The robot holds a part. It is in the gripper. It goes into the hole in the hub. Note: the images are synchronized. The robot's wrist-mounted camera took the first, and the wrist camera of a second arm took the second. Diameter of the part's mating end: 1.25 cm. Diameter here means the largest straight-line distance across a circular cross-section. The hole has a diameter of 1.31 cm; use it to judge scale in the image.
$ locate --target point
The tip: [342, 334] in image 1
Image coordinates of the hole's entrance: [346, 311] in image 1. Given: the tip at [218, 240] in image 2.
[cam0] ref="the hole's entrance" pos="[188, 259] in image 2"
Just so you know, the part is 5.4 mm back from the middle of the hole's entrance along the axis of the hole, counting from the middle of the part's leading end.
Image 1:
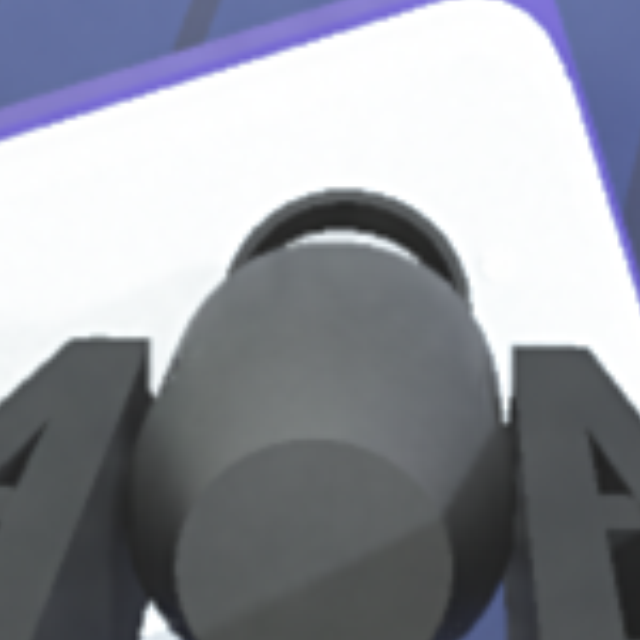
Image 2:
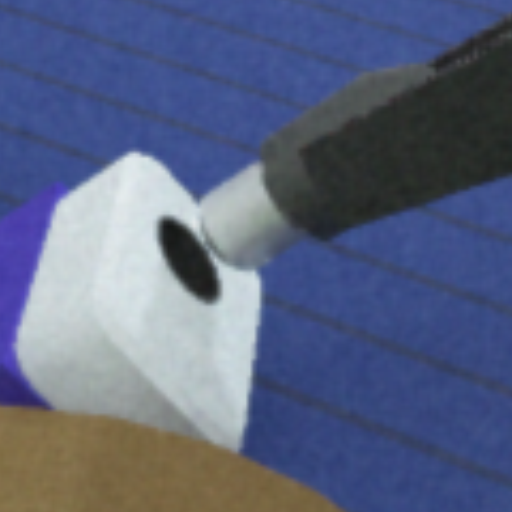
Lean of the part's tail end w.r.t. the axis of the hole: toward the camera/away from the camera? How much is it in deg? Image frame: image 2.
Away, 1 deg
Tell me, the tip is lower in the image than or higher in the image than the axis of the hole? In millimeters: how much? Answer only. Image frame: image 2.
0.0 mm
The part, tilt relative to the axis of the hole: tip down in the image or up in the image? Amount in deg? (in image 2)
0 deg
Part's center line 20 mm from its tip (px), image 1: [330, 439]
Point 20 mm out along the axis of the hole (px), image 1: [331, 407]
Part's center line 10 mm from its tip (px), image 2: [275, 204]
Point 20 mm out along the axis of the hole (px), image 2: [301, 187]
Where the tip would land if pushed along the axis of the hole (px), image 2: [188, 259]
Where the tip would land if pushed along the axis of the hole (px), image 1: [346, 311]
